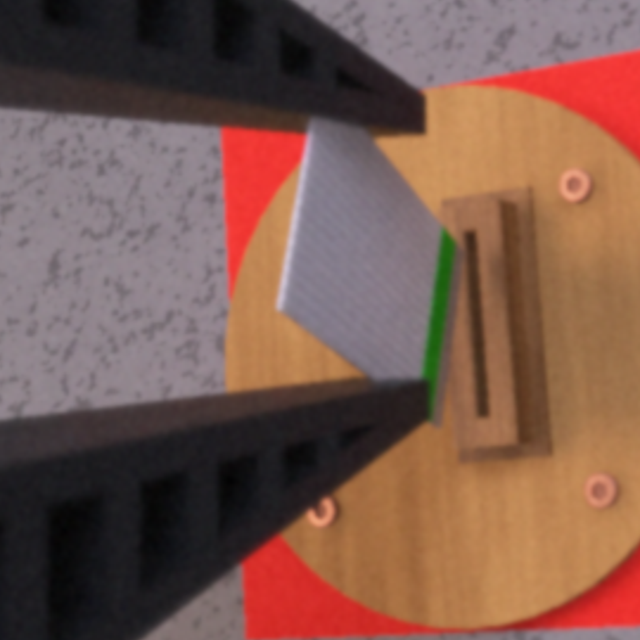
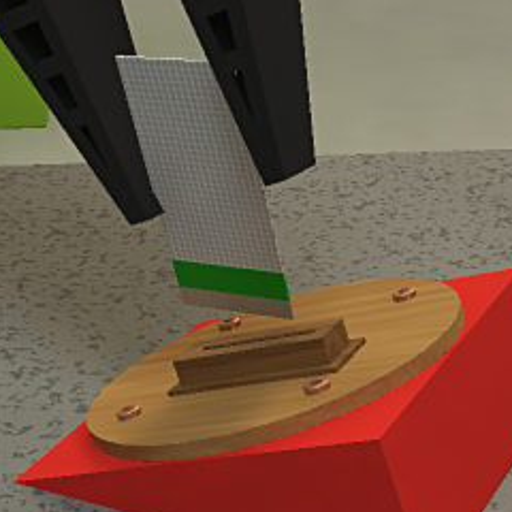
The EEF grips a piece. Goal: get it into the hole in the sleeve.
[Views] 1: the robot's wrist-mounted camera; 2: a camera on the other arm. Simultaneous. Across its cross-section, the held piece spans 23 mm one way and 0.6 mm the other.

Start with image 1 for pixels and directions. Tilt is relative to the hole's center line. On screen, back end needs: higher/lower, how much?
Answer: Lower, 15°
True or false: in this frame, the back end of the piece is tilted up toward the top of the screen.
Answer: True
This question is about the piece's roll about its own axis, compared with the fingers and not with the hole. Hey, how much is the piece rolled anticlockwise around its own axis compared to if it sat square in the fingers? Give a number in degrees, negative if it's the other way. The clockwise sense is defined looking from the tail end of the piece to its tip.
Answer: -3
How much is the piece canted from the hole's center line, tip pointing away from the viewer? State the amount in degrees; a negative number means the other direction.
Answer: +12
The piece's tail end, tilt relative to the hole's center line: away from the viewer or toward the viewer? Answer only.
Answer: Toward
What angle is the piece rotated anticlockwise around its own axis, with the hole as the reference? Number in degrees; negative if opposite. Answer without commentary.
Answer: -6
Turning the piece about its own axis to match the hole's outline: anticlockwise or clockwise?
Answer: Anticlockwise
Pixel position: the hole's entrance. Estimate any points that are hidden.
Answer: x=476, y=323
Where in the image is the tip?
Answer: x=450, y=338
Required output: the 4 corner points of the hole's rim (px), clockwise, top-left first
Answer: x=464, y=232, x=475, y=231, x=488, y=416, x=477, y=417
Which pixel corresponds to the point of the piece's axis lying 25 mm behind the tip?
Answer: x=388, y=276
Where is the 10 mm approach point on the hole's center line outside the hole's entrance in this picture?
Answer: x=438, y=321
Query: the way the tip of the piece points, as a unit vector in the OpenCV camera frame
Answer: [0.13, 0.35, 0.93]
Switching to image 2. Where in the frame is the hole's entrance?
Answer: x=255, y=340
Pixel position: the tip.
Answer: x=238, y=310
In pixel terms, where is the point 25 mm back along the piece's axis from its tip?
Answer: x=208, y=193
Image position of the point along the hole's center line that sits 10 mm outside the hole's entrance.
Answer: x=238, y=289
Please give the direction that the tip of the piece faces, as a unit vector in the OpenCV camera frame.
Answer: [0.22, 0.80, 0.56]
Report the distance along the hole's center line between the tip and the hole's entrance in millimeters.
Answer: 5.8 mm
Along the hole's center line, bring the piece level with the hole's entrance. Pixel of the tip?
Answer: x=248, y=339
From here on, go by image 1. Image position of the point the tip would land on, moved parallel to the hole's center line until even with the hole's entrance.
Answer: x=472, y=339
